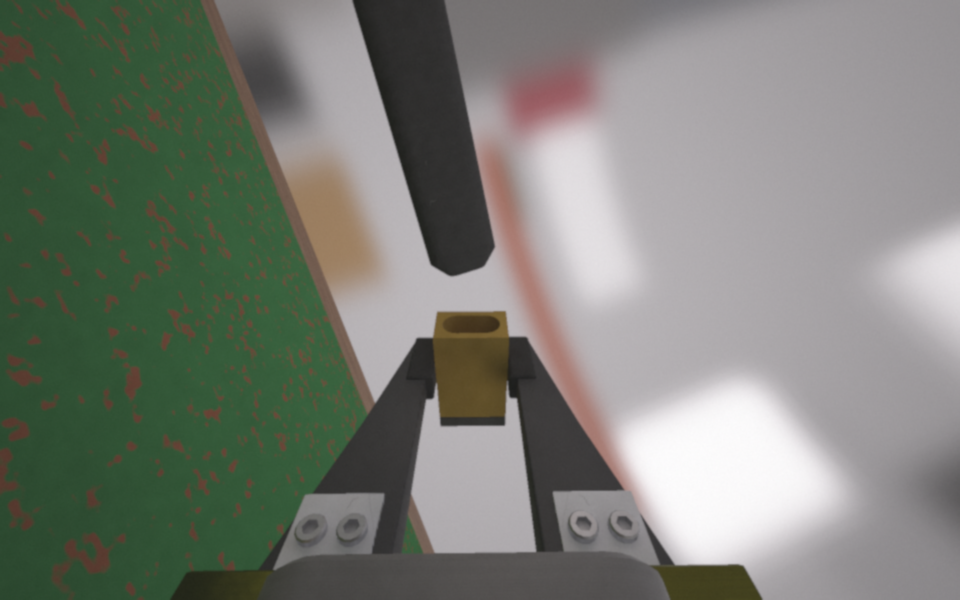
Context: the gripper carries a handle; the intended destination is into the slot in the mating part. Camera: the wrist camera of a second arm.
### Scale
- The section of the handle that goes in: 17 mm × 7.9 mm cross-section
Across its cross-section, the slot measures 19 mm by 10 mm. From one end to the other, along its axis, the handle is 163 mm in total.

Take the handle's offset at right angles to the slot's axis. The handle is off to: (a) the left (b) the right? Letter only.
a

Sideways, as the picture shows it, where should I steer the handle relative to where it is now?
Further right

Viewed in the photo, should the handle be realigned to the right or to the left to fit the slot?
Right

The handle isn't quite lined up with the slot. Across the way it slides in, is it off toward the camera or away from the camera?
toward

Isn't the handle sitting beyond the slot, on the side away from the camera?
No

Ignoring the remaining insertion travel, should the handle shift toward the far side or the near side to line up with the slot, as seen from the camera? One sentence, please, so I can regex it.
It should shift toward the far side.

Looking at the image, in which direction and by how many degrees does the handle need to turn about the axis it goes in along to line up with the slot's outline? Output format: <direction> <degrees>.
clockwise 16

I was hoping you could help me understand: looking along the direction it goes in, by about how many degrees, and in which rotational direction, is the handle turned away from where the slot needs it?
16° counterclockwise

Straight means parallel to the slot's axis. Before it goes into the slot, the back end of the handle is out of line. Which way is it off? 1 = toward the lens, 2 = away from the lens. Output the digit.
2

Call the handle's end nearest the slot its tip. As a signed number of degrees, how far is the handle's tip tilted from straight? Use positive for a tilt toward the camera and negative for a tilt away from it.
+4°

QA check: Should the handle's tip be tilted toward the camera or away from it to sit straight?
The tip should be tilted 4° away from the camera.

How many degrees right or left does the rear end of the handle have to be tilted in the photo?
12° right.

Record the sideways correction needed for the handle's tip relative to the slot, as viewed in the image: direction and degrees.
Left, 12°
